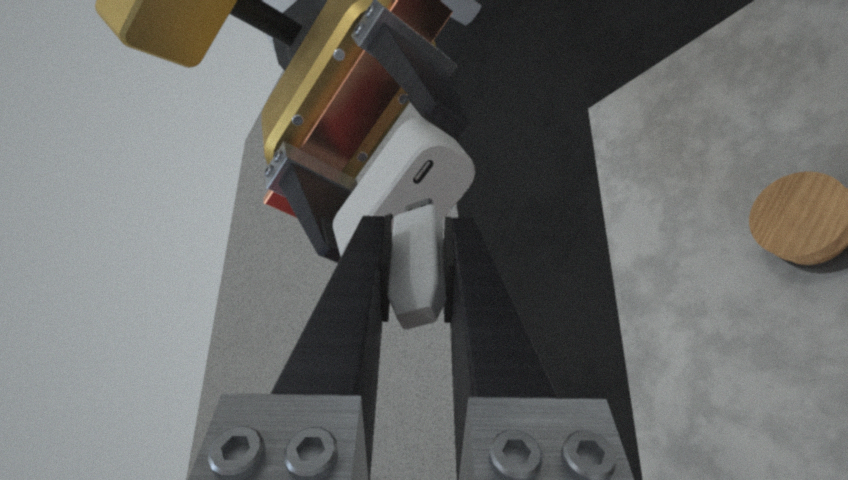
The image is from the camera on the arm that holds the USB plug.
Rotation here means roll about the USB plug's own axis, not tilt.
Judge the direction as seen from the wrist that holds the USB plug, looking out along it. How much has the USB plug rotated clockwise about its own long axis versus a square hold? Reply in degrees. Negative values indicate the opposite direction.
-22
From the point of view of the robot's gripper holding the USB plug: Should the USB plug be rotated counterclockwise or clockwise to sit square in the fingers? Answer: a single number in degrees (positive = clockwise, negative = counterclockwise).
22
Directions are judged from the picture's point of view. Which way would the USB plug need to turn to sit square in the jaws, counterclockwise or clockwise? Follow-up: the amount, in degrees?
22° clockwise
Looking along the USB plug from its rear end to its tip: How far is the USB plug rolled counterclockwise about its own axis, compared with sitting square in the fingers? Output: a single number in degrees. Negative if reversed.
22
